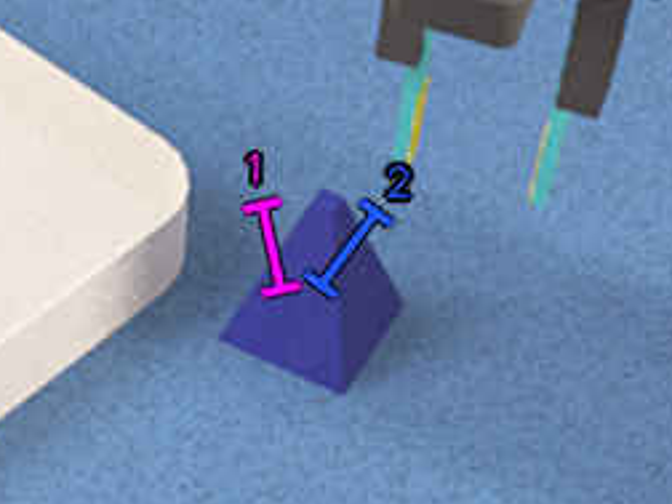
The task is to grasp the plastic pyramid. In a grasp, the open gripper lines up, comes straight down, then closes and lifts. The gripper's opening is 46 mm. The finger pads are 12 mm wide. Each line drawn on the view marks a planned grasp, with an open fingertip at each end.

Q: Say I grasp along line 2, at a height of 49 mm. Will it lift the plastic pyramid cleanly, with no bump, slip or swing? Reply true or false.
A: true
